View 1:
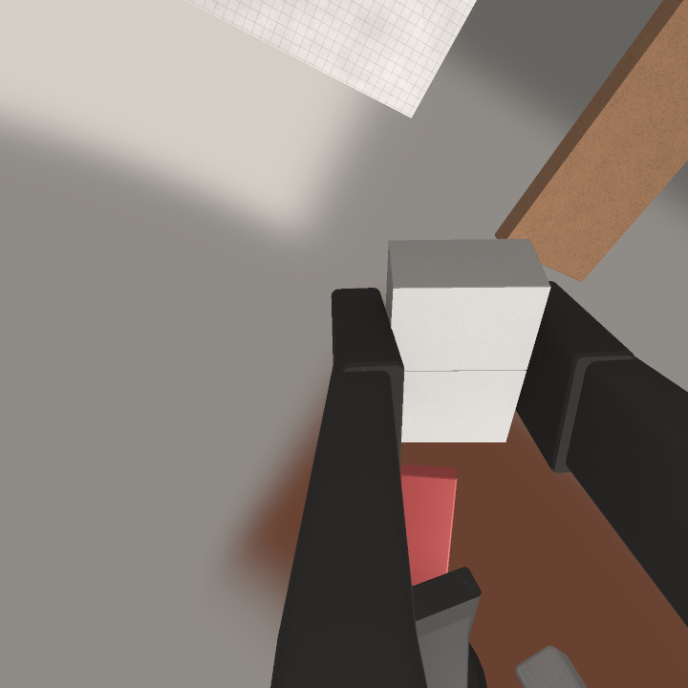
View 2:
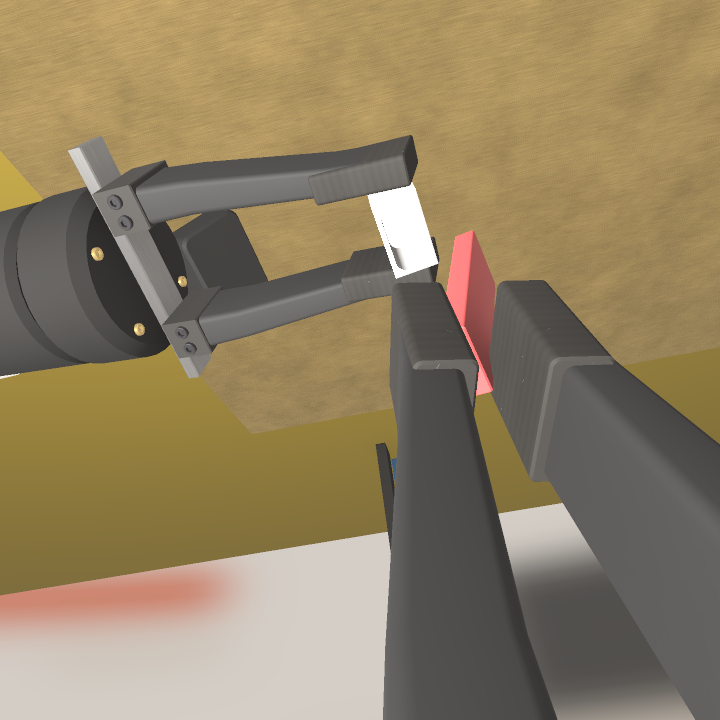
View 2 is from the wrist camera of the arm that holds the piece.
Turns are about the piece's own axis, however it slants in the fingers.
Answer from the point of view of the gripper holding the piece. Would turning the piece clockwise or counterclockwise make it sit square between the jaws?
Clockwise

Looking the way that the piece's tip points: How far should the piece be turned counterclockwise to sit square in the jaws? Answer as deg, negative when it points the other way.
-27

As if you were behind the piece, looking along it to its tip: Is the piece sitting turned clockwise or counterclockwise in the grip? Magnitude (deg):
27° counterclockwise
